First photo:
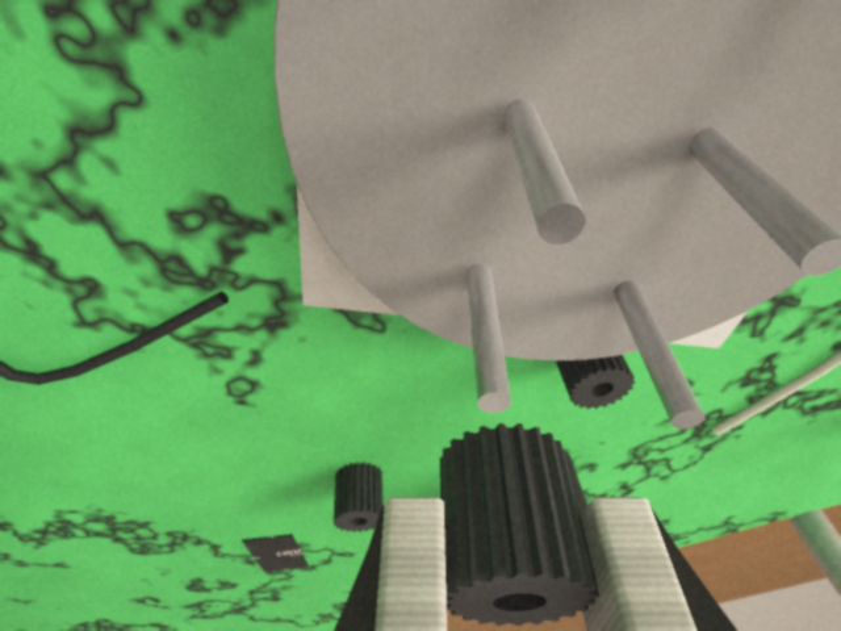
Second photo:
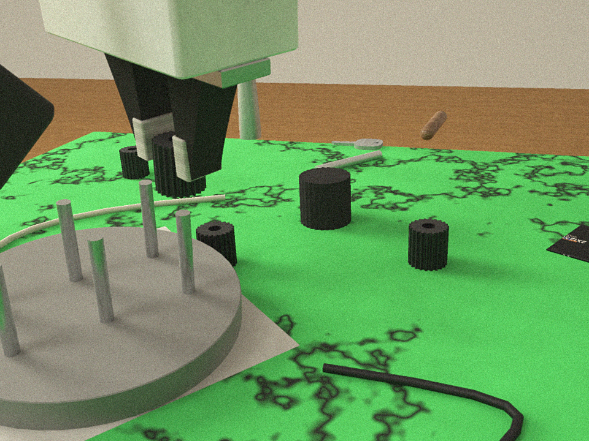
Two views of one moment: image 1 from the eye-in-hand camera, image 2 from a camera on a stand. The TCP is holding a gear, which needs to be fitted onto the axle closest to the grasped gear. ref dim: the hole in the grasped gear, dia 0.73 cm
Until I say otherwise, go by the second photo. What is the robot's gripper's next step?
It's lined up and straight, so slide it straight on.
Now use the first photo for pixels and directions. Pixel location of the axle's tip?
(494, 402)
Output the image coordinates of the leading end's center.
(501, 459)
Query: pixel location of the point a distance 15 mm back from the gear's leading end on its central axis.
(513, 551)
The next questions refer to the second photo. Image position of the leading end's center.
(181, 187)
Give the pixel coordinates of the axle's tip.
(182, 212)
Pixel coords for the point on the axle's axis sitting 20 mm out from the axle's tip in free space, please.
(179, 169)
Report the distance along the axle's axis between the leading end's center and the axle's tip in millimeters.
12 mm
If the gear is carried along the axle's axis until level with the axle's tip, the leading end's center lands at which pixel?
(183, 212)
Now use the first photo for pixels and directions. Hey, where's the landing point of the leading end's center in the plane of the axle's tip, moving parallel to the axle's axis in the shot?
(494, 403)
